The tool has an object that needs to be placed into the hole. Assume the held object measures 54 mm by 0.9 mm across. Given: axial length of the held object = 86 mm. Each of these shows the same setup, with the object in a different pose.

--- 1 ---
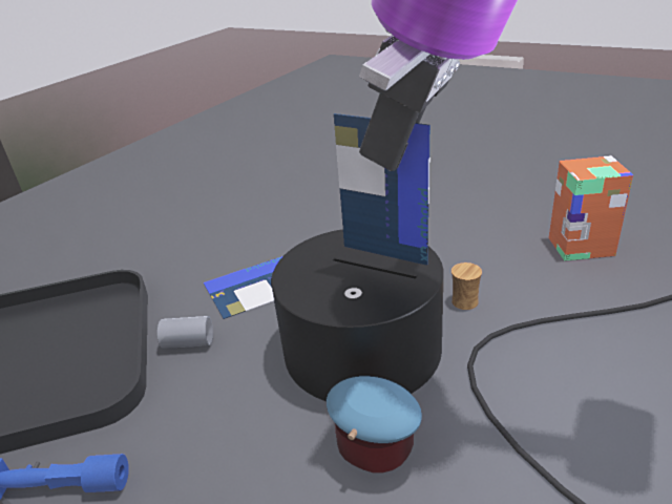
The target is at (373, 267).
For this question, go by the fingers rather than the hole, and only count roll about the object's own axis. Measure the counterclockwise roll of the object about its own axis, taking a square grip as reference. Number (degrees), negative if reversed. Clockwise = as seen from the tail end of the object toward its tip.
0
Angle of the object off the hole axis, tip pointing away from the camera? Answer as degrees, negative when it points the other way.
2
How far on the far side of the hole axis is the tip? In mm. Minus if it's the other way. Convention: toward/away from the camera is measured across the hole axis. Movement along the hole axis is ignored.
-3.5
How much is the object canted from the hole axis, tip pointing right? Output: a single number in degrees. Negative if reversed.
0

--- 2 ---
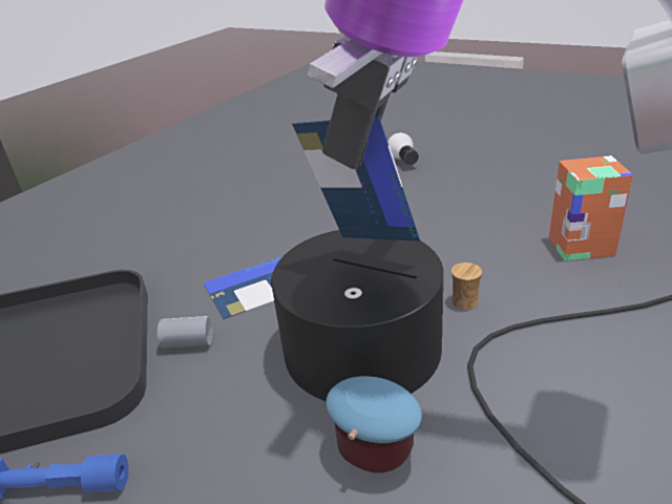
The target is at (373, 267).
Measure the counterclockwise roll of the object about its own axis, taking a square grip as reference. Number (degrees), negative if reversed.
-1
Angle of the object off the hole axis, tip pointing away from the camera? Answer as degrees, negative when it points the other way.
8
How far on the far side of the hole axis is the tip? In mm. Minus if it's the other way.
11.1
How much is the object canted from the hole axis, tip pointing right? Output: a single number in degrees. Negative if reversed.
15

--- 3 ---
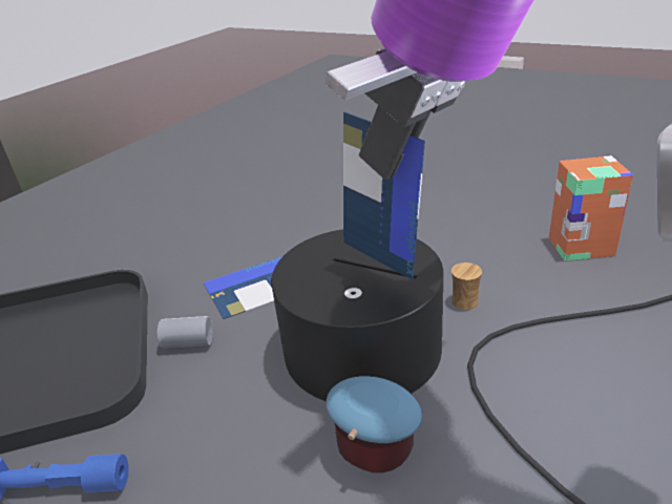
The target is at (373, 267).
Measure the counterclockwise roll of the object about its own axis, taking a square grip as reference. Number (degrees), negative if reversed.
0
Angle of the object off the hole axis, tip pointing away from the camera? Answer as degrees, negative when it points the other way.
3
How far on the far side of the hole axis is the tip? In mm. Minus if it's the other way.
-5.5
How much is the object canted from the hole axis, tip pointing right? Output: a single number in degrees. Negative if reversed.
-4

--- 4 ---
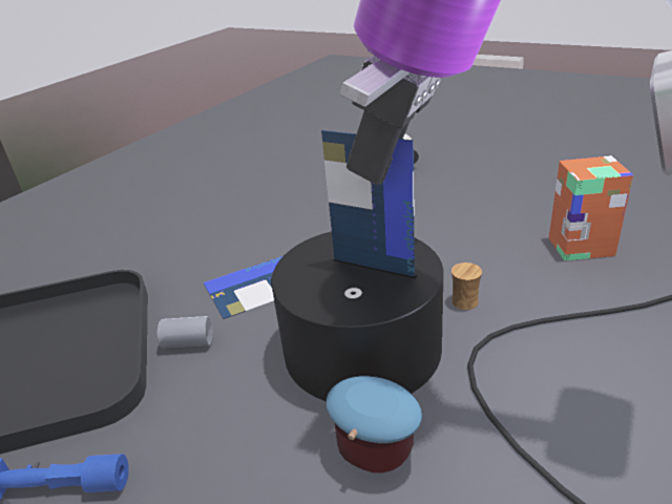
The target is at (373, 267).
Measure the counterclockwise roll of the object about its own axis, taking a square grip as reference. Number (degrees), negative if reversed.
0
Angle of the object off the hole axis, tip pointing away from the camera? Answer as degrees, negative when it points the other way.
0
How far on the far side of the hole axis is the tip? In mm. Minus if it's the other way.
0.0
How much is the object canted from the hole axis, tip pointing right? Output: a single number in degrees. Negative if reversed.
0

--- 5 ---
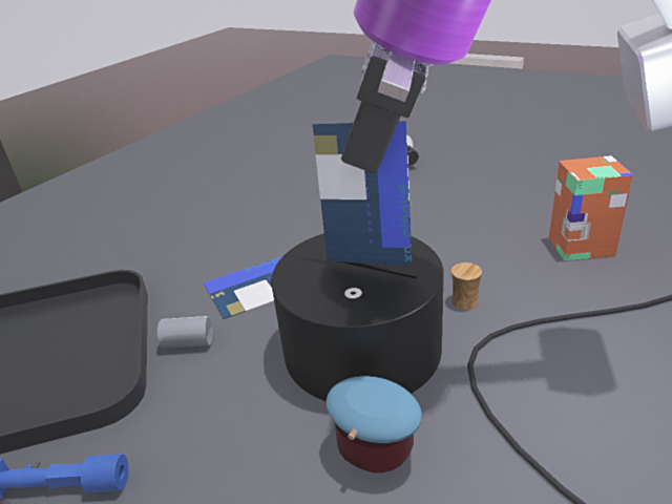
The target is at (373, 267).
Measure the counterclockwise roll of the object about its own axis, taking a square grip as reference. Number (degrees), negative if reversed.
-7
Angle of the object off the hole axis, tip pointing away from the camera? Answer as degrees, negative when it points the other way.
-9
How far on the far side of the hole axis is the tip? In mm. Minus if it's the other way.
-0.5
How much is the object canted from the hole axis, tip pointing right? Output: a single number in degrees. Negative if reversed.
1

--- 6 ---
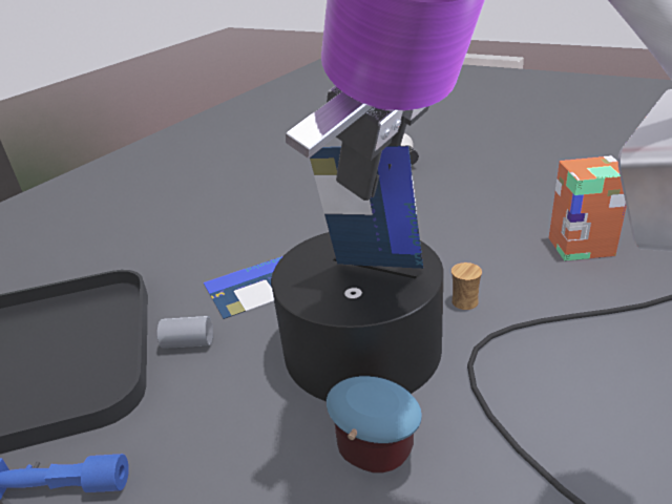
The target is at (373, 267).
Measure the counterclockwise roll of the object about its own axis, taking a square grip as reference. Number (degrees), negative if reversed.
25
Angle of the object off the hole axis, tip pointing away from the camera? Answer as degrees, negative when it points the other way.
10
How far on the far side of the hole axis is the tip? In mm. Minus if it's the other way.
-1.8
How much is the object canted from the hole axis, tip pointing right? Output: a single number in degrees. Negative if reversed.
6

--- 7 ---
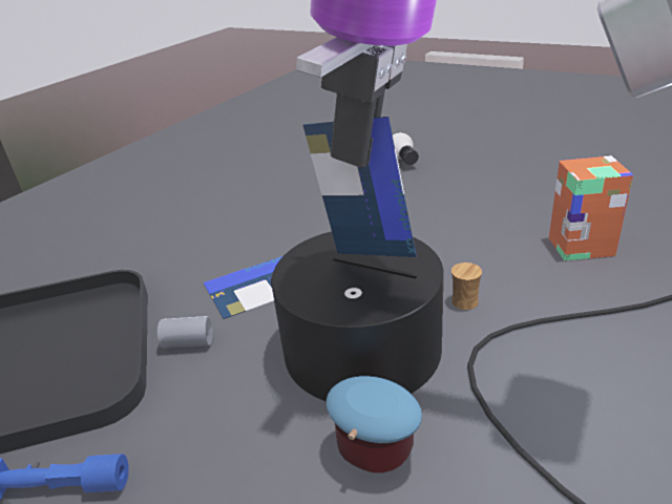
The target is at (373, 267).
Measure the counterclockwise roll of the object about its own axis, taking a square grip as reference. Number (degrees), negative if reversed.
0
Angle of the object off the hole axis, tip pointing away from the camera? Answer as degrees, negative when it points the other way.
-4
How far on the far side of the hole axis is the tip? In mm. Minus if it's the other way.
3.5
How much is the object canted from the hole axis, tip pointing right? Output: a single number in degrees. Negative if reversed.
9

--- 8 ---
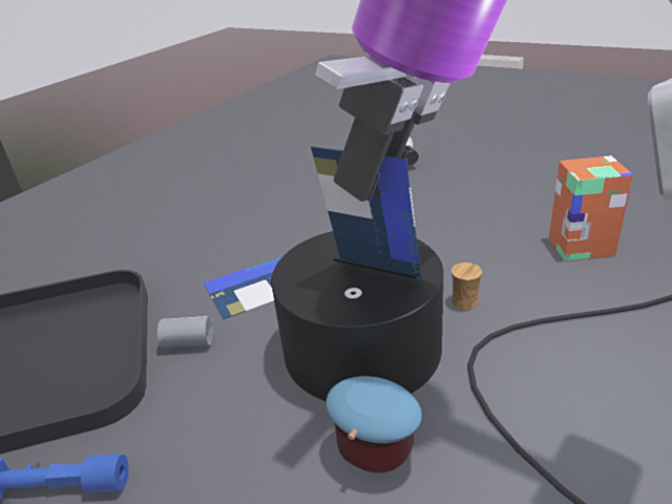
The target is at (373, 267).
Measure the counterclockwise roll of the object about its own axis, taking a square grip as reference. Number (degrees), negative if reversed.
9
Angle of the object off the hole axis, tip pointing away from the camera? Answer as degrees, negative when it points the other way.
12
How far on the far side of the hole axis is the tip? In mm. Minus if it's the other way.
-2.4
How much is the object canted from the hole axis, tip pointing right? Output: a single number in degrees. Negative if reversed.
6
